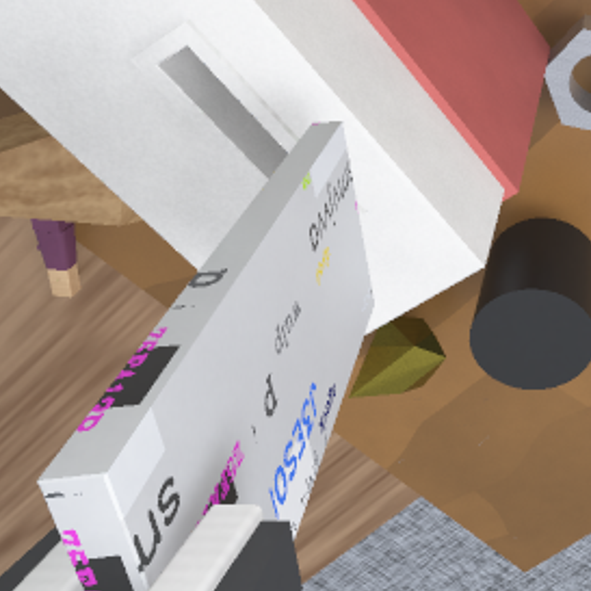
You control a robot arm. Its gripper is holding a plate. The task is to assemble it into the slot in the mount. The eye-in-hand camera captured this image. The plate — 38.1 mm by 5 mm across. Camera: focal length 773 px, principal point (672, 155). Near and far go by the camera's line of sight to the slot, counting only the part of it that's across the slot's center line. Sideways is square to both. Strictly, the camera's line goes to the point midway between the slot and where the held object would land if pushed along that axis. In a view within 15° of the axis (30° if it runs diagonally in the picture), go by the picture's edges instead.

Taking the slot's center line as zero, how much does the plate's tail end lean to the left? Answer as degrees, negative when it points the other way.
-2
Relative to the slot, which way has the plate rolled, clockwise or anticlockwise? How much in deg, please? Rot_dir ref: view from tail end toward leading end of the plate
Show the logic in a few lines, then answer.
Across its leading end, its midline runs from (331, 218) to (359, 216)
Matched to the slot, that would run from (334, 224) to (356, 210)
So it's rolled about 31° clockwise
=> 31° clockwise
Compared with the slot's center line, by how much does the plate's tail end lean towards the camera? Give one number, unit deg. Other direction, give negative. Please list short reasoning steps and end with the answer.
If it were straight, the plate would be seen about 35° from end-on
It's seen about 30° from end-on
Its tail end leans 35 - 30 = 5° nearer to the camera, so its leading end points further from the camera
=> +5
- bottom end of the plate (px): (345, 217)
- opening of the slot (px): (253, 142)
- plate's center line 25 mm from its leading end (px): (309, 291)
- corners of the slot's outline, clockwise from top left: (156, 65), (185, 45), (340, 211), (313, 227)
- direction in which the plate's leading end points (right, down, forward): [-0.16, -0.38, 0.91]
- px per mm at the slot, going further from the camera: 4.6
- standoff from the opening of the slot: 8.9 mm
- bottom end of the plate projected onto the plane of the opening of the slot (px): (359, 195)
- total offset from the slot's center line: 21.1 mm
